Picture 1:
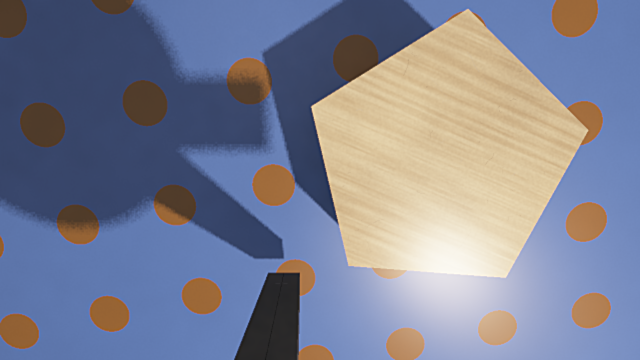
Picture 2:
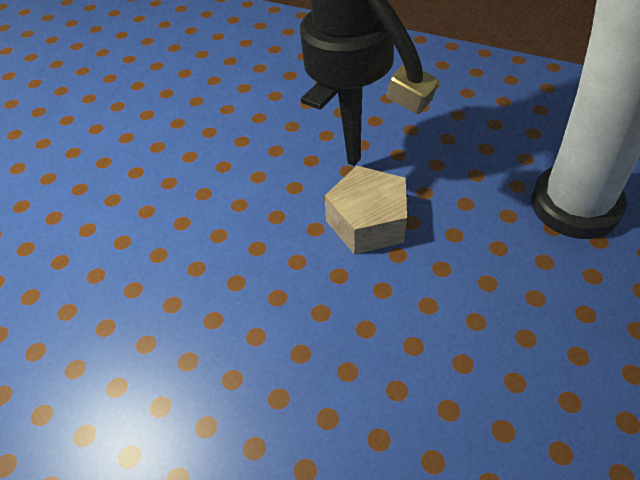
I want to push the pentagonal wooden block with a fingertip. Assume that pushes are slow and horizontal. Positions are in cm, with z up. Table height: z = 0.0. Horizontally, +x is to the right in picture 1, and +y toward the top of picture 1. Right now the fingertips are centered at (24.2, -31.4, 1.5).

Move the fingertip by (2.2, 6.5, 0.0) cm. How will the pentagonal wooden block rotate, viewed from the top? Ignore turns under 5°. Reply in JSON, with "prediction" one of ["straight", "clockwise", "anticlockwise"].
{"prediction": "clockwise"}

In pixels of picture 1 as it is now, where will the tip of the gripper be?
(339, 121)

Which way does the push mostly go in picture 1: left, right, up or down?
up

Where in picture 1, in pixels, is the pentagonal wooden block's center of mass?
(423, 156)
